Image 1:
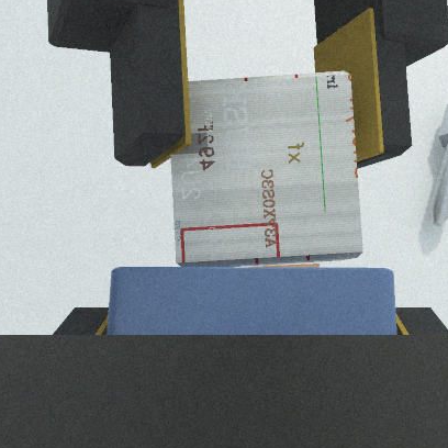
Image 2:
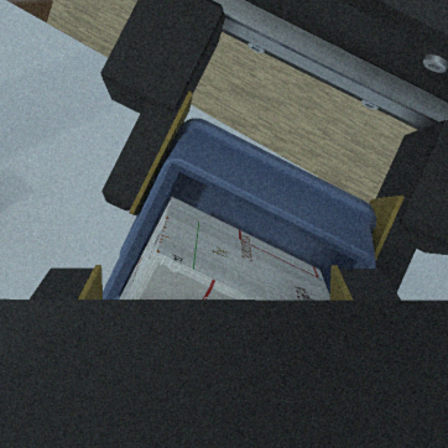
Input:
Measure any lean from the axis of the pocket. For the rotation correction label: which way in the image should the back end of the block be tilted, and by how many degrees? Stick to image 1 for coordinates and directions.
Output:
Right, 4°
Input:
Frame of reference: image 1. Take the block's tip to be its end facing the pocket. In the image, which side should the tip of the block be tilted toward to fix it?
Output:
Left
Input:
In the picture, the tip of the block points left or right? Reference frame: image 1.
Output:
right
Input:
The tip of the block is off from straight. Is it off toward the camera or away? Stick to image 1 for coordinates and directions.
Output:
away
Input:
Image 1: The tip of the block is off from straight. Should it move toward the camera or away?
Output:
toward
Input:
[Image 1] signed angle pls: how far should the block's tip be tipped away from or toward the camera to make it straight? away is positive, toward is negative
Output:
-11°
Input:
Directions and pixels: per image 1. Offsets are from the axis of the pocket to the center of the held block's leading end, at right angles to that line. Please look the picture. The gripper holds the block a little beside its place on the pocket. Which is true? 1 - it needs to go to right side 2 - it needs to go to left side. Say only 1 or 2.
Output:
2
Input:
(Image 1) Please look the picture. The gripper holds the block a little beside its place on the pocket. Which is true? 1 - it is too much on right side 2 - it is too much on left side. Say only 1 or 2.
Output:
1
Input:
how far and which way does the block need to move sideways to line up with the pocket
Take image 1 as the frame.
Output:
3.1 mm left
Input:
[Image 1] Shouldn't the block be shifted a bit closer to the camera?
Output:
No
